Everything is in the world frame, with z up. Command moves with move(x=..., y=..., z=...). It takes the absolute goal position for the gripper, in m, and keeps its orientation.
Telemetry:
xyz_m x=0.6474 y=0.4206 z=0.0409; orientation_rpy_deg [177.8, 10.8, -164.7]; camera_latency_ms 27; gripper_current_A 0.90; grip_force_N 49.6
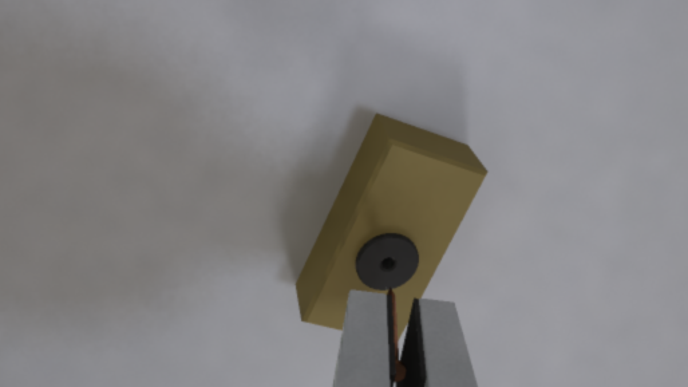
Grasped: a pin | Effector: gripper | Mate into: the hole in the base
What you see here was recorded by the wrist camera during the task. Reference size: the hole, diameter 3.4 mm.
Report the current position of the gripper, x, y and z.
x=0.6474 y=0.4206 z=0.0409
